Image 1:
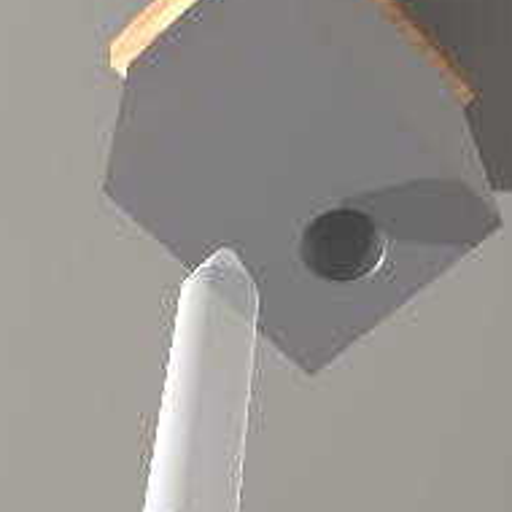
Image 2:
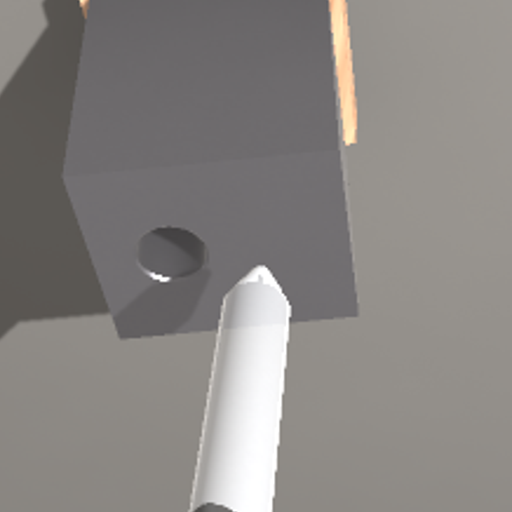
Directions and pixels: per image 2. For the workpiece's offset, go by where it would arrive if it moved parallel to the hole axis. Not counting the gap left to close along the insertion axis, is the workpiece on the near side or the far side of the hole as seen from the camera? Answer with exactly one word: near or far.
near
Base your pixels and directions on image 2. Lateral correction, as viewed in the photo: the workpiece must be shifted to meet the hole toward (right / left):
Left
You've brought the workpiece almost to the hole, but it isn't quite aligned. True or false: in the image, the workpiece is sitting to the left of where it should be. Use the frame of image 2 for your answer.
False
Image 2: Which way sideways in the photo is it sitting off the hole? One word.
right
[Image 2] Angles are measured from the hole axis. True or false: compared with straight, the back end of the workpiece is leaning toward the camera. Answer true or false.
true
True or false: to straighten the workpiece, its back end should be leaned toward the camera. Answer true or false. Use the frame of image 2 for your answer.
false
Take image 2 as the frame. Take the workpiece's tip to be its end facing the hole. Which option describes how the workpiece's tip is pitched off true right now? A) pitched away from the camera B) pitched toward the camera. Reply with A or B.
A
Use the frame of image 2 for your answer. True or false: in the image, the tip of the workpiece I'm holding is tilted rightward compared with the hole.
True
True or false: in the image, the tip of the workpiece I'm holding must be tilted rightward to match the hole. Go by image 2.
False
